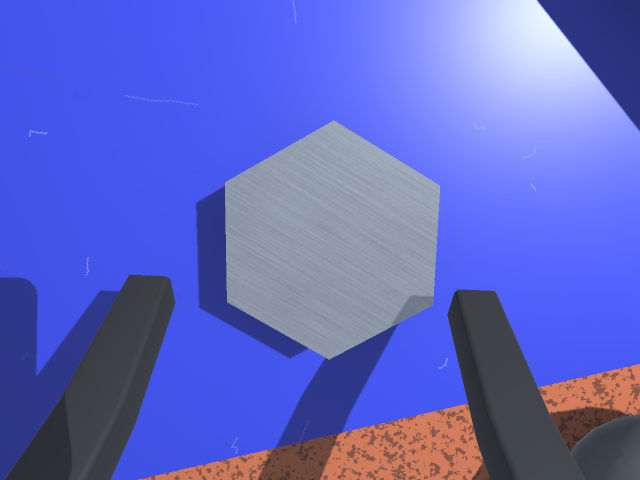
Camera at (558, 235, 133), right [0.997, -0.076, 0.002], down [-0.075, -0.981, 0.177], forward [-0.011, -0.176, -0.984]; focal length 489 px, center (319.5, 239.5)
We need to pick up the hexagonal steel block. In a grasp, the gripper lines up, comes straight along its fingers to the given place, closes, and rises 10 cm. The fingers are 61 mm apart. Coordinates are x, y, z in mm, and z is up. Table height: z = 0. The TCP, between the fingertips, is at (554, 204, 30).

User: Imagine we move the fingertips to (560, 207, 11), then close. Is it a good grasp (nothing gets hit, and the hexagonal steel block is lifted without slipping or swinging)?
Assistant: Yes

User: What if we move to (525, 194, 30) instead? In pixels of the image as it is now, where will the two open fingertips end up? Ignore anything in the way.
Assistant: (49, 341) and (322, 353)
